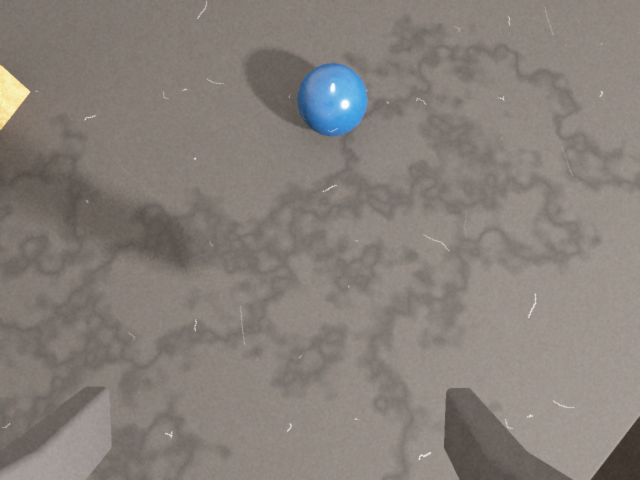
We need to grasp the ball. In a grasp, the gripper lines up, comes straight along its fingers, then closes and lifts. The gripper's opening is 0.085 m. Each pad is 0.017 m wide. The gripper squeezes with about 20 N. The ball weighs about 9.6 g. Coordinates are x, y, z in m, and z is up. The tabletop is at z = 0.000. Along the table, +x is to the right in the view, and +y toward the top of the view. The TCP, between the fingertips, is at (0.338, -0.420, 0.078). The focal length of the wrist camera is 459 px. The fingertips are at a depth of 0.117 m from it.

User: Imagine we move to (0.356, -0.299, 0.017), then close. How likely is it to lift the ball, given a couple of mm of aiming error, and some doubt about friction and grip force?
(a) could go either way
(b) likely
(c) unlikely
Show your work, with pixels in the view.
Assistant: Open fingertips: (238, 109) and (430, 111)
Their height above the table: 0.017 m
Way in: clear.
The fingers overlap it by 0.012 m from their tips.
Width at the pads: 0.029 m
Once gripped, the pads press on it about 10° from head-on.
Weight: about 9.6 g
Center of mass: (332, 100)
The pads can hold that.
Answer: b
